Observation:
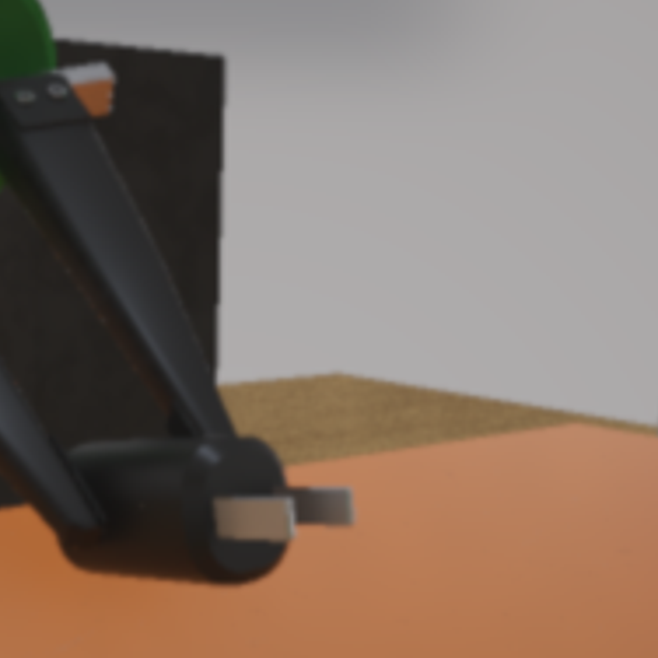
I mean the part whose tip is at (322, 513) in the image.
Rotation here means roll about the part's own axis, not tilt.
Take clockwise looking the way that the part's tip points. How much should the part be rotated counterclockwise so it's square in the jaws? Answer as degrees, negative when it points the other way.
-6

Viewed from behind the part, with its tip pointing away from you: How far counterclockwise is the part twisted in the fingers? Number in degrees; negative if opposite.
6

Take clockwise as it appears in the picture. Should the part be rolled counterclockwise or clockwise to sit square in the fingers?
Counterclockwise
